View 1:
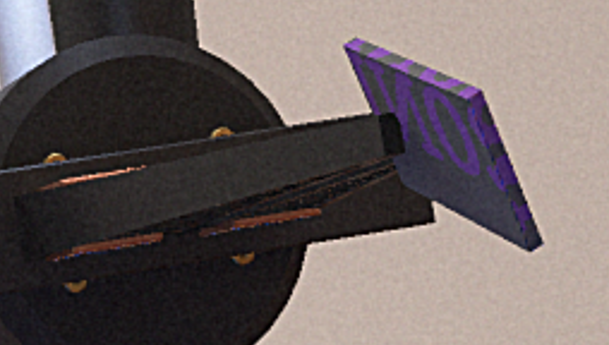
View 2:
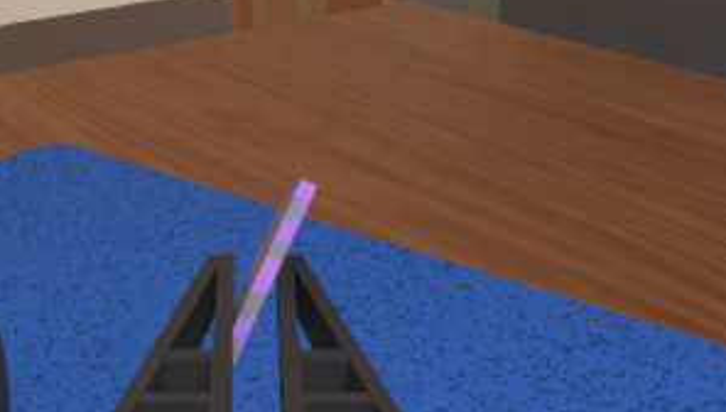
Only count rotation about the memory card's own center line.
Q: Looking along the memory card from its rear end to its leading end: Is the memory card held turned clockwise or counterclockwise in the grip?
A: Clockwise
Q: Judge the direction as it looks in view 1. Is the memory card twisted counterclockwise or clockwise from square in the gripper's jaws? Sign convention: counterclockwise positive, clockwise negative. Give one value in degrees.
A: +25
